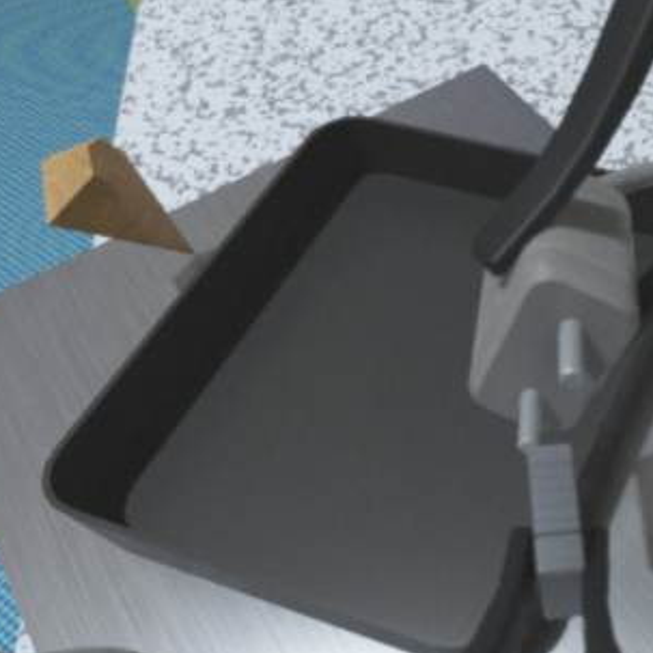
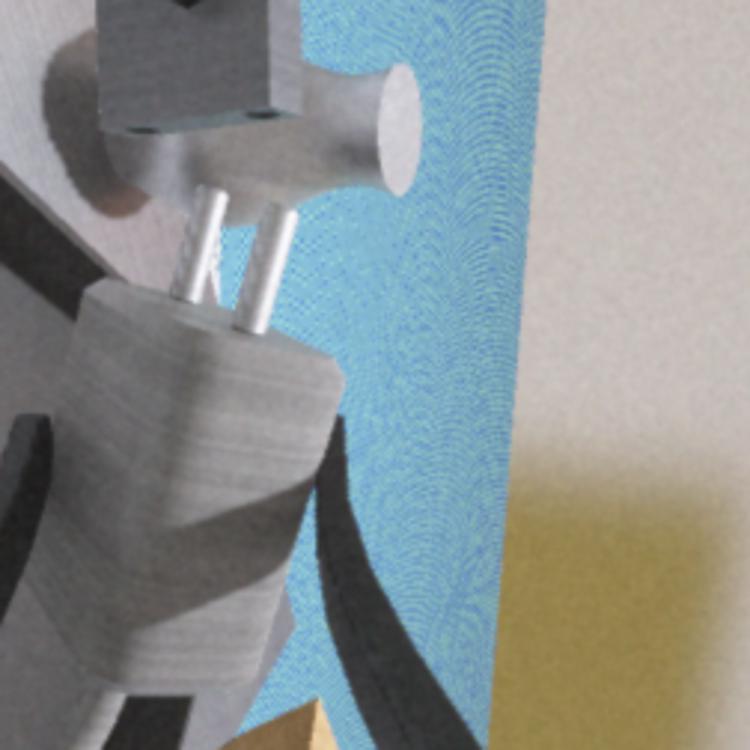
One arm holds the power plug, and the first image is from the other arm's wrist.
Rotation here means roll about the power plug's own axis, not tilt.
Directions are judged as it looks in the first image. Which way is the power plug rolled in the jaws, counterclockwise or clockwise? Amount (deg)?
Counterclockwise, 31°
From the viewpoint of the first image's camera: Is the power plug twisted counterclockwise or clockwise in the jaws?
Counterclockwise
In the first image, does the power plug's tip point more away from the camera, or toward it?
Toward
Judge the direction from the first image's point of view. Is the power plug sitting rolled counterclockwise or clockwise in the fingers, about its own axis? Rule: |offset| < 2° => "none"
Counterclockwise
